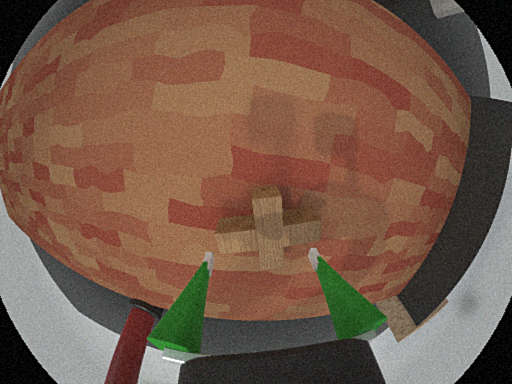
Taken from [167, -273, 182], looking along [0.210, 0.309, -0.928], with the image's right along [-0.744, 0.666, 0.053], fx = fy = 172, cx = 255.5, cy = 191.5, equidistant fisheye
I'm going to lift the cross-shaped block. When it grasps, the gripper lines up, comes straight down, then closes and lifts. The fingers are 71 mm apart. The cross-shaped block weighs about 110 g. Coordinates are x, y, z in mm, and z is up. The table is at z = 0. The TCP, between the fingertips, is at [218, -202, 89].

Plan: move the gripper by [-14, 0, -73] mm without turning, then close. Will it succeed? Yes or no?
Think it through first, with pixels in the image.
Open fingertips: [233, 202] and [298, 201]
Their height above the table: 16 mm
Way in: clear.
The fingers overlap it by 17 mm from their tips.
Width at the pads: 29 mm
Once gripped, the pads press on it about 5° from head-on.
Weight: about 110 g
Center of mass: [268, 230], 36 mm horizontally from the middle of where it's gripped
The pads can hold that.
Answer: Yes
